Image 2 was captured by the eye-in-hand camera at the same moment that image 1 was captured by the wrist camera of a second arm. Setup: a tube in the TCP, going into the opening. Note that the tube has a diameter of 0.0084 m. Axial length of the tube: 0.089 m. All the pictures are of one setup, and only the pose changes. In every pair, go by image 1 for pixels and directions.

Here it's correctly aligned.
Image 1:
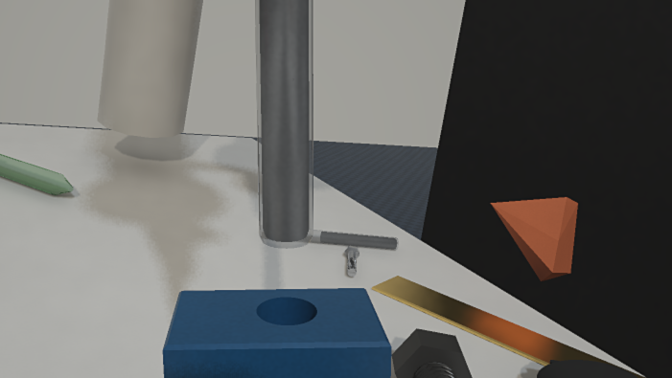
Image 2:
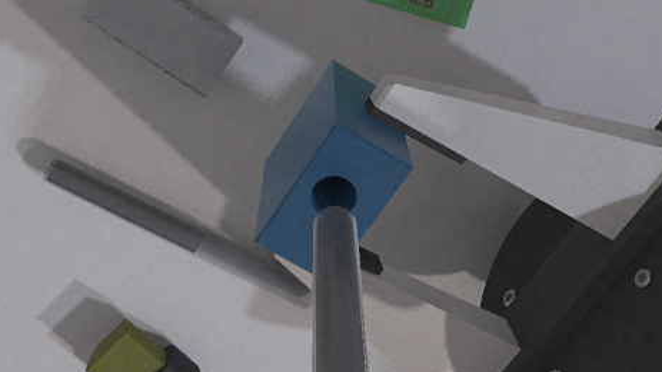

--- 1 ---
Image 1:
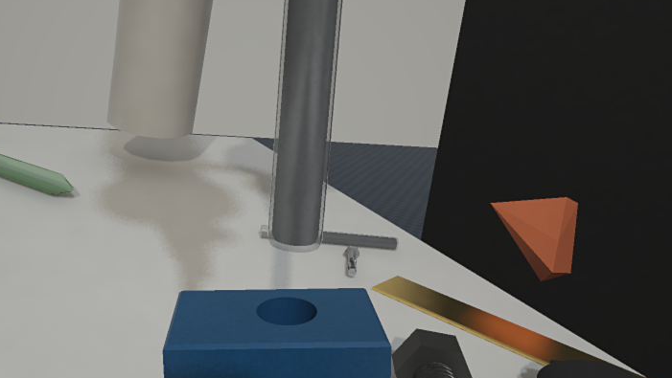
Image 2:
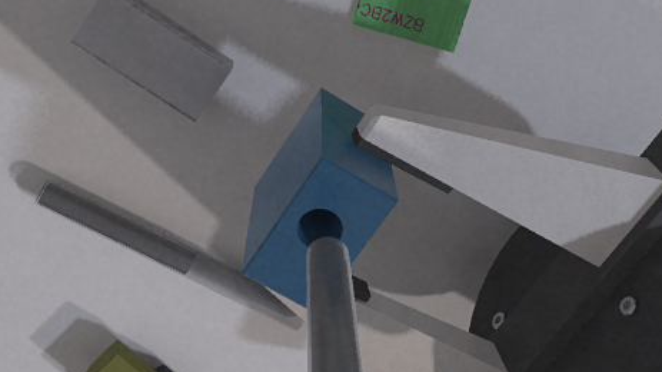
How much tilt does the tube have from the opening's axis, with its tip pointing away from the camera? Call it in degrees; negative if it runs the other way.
-2
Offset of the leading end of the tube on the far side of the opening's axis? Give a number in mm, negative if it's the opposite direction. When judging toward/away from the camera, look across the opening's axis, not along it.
-1
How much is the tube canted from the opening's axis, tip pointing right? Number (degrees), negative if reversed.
-5
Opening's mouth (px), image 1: (286, 310)
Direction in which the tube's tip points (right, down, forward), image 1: [-0.06, 0.99, 0.14]
